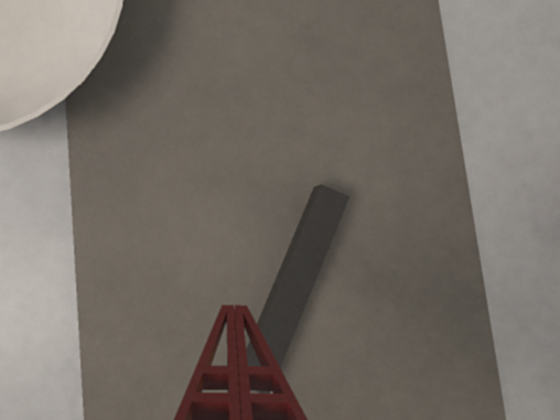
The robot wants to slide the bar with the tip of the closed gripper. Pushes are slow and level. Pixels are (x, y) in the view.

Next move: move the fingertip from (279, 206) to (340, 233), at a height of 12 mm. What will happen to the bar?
It slides, and turns clockwise by about 25° (seen from above).
